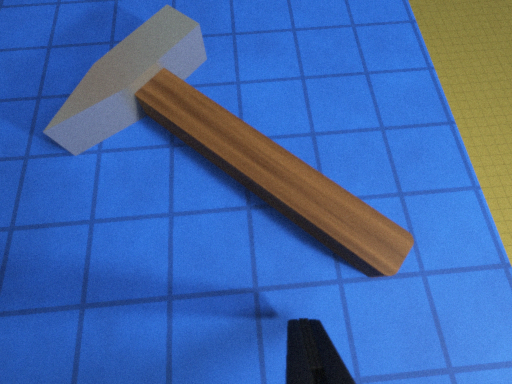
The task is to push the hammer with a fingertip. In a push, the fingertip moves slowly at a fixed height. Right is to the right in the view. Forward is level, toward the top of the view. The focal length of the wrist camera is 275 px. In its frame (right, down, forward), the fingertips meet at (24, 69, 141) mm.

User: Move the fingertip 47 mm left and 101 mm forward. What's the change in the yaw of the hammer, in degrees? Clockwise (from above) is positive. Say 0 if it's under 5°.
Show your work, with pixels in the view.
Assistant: The push goes from (303, 326) to (220, 151).
In the view, it goes mostly up.
The center of mass is at (152, 81).
The push's line passes right of the center of mass.
Pushing up, right of the center of mass, turns it counterclockwise.
Answer: -9
